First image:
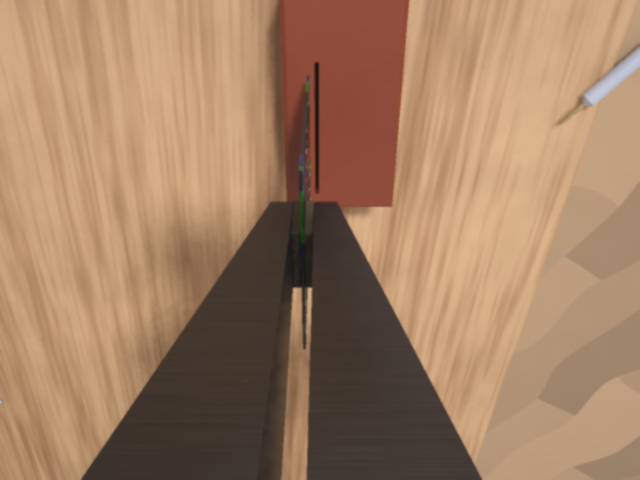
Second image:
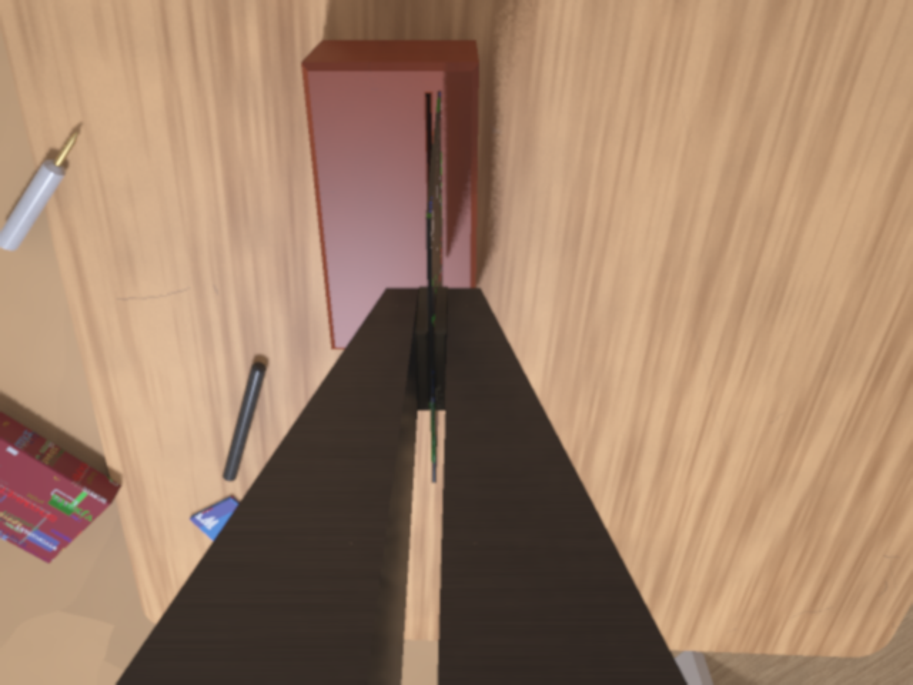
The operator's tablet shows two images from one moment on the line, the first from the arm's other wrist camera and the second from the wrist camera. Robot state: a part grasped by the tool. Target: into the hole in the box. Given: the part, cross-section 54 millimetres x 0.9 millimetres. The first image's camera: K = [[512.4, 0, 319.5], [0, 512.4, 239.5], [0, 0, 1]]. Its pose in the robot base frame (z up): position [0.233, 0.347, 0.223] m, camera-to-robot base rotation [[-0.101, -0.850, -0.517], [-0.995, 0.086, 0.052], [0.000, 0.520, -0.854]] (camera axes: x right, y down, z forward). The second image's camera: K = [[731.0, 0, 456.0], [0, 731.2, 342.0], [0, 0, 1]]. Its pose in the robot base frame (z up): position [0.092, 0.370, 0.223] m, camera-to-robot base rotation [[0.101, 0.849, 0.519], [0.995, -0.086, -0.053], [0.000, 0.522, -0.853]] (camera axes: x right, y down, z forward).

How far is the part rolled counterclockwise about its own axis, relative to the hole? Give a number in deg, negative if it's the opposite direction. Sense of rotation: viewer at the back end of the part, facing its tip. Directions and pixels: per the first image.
0
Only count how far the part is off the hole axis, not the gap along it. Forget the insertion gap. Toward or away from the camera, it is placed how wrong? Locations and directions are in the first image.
Too far away from the camera
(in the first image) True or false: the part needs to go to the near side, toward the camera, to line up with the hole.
True
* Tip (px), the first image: (309, 145)
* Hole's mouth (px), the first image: (316, 133)
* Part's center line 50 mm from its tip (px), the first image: (306, 203)
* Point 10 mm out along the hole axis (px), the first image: (316, 141)
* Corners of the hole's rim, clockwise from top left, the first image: (314, 64), (318, 64), (319, 192), (315, 192)
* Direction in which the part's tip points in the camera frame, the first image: [0.00, -0.52, 0.85]
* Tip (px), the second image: (440, 192)
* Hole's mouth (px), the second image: (430, 192)
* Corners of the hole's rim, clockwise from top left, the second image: (425, 95), (431, 95), (434, 277), (429, 277)
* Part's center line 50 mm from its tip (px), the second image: (436, 273)
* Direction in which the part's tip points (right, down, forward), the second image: [0.00, -0.52, 0.85]
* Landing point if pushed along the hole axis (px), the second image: (441, 183)
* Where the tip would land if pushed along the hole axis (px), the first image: (309, 139)
